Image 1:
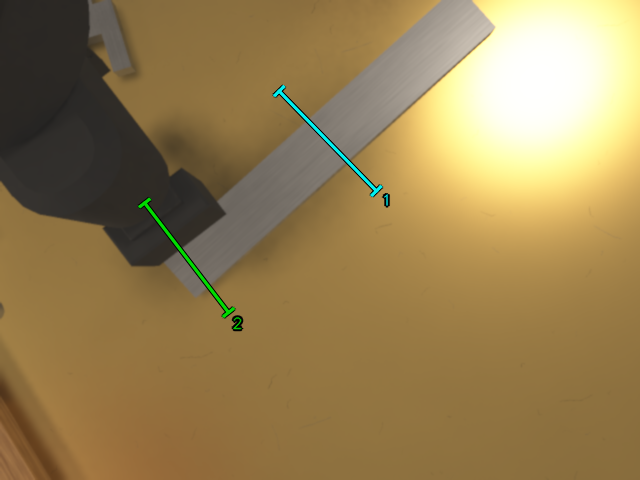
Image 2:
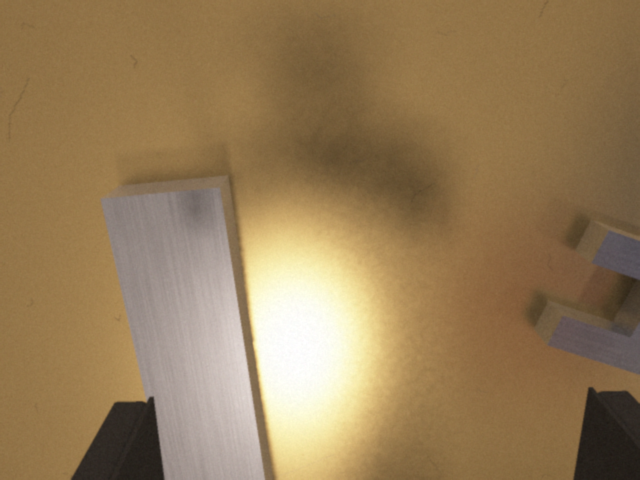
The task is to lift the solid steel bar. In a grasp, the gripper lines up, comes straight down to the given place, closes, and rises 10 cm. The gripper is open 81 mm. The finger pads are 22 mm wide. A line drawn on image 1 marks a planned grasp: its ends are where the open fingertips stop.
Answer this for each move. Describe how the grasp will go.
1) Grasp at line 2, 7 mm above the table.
It swings in the fingers, since they grip too far from its center of mass.
